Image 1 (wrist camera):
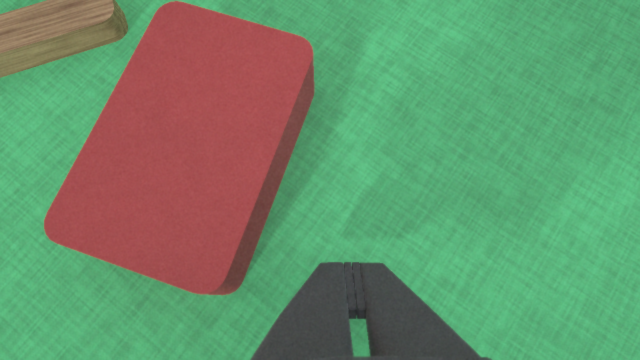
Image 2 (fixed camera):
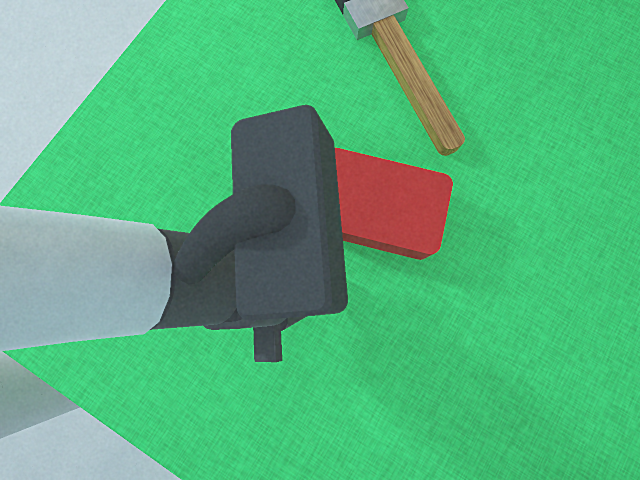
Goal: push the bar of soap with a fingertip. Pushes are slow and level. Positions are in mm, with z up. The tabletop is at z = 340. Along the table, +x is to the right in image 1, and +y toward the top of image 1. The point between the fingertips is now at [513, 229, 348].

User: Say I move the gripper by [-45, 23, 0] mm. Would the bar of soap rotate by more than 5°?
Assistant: Yes

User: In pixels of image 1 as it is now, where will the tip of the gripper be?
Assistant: [222, 199]

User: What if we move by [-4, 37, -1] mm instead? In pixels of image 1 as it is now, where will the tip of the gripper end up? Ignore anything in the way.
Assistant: [336, 161]

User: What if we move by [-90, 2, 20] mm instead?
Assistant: [42, 252]
